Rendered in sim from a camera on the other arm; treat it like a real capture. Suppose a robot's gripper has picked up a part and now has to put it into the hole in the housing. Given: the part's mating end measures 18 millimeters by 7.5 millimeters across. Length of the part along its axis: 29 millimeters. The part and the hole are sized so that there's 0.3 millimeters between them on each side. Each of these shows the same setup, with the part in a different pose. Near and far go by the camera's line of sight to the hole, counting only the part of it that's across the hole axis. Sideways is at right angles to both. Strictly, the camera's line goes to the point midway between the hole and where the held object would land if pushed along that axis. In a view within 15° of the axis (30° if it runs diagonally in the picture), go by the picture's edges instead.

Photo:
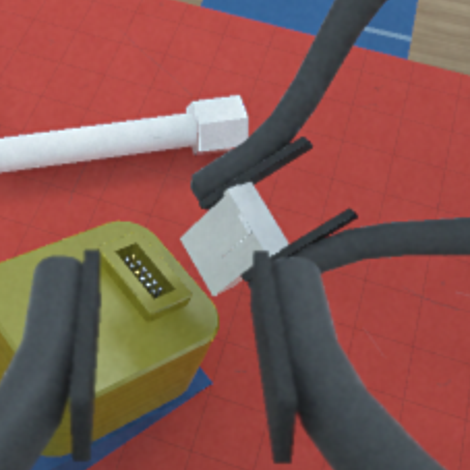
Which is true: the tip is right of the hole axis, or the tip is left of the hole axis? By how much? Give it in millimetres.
Right, 14 mm
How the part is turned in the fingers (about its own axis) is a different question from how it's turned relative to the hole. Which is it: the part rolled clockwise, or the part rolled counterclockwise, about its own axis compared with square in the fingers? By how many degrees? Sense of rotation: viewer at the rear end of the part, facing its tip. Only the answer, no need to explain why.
0°
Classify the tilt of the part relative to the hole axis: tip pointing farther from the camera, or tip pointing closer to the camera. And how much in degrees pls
Farther, 11°
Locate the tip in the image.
(206, 263)

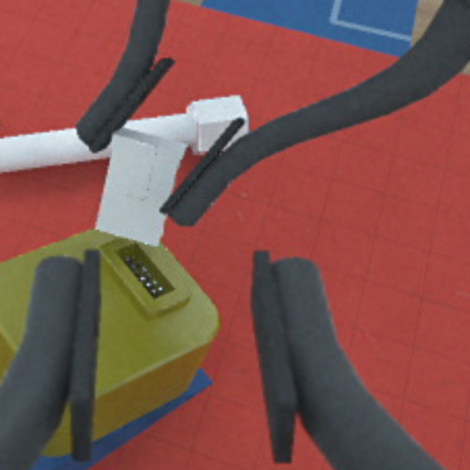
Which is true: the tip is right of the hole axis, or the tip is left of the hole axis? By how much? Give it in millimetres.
Left, 8 mm
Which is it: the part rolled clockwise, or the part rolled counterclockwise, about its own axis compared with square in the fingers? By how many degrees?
Counterclockwise, 11°
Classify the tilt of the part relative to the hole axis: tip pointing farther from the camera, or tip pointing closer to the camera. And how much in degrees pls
Closer, 21°
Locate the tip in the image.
(128, 233)

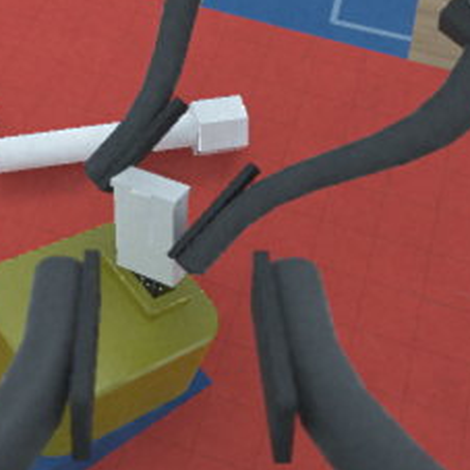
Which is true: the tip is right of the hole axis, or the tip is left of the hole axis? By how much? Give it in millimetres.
Right, 2 mm
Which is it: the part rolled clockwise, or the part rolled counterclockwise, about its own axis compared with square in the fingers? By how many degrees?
Counterclockwise, 7°
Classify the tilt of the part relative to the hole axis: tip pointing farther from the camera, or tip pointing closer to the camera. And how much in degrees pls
Closer, 4°
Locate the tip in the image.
(152, 269)

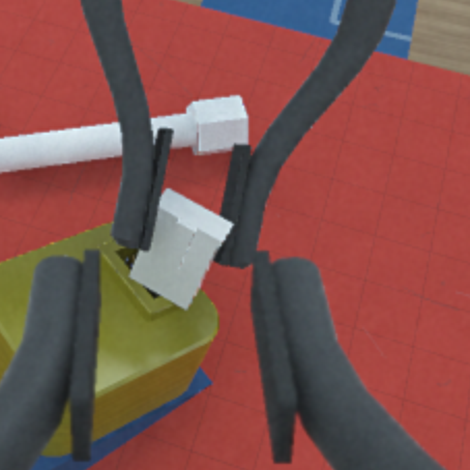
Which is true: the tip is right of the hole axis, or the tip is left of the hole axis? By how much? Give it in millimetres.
Right, 6 mm
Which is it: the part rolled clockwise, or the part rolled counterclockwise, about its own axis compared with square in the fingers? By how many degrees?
Clockwise, 27°
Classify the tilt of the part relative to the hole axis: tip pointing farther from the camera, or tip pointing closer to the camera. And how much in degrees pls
0°
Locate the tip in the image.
(162, 285)

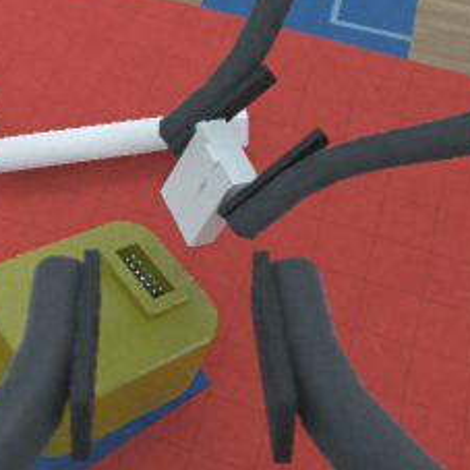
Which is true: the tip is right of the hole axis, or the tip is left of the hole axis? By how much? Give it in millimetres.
Right, 4 mm
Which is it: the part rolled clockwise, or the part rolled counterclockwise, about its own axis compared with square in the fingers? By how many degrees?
Clockwise, 11°
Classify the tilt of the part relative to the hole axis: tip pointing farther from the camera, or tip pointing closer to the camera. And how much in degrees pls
Farther, 5°
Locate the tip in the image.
(185, 217)

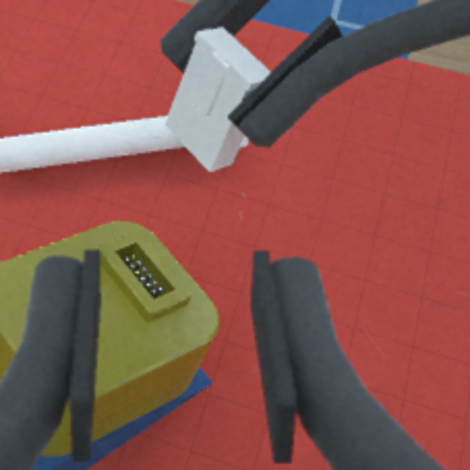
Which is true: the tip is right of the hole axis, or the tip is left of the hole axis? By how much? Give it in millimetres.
0 mm
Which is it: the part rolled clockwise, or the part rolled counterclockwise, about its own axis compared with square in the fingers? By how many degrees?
0°
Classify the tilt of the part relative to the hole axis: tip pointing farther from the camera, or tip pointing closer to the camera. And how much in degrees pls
0°
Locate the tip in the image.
(197, 145)

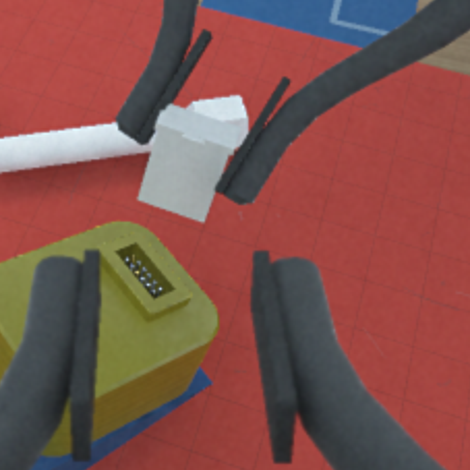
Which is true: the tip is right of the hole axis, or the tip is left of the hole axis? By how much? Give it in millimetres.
0 mm
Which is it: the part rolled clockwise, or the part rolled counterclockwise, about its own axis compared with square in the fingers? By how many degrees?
Counterclockwise, 11°
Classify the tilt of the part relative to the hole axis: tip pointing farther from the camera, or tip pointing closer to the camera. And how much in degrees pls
Farther, 6°
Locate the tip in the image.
(173, 201)

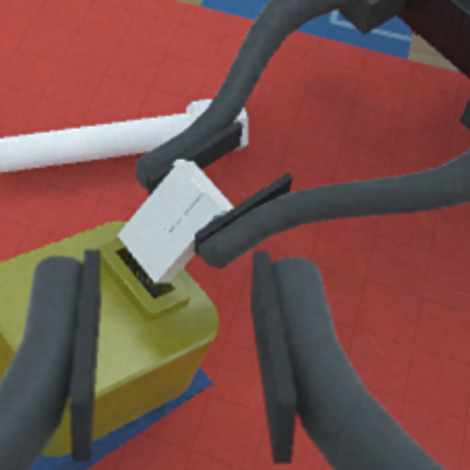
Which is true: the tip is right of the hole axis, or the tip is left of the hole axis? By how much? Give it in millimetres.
Left, 2 mm
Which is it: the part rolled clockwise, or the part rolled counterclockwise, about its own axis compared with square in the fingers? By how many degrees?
0°
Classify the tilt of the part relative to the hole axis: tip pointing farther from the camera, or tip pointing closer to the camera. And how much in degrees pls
Closer, 21°
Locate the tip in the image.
(142, 259)
